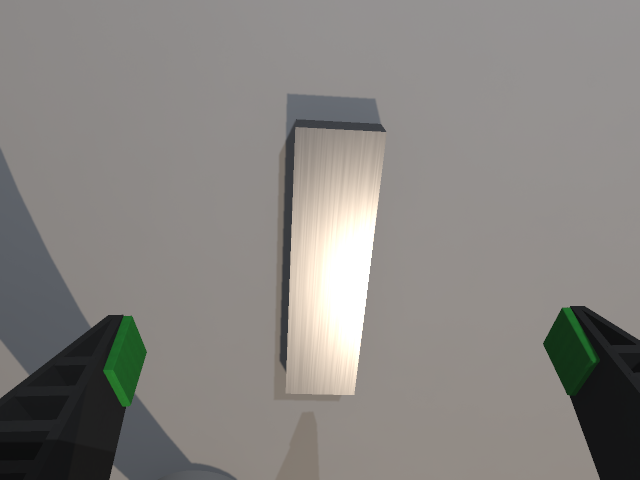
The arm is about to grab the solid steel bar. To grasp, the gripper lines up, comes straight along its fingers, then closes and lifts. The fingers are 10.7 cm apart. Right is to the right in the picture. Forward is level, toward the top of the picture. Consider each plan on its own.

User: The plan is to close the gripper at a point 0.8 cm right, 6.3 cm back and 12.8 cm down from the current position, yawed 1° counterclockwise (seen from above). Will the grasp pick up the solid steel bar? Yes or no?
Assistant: Yes

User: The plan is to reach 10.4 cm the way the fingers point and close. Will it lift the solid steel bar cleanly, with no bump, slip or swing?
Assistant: No.

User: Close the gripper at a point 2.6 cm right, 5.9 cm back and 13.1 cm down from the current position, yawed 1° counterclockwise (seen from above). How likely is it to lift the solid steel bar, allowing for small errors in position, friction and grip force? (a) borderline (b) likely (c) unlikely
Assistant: b

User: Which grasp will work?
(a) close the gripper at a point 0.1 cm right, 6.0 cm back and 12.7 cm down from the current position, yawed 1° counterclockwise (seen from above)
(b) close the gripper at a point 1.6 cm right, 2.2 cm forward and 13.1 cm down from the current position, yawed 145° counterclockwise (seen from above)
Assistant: (a)

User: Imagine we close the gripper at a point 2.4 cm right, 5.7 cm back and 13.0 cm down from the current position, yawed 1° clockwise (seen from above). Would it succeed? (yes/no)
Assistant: yes
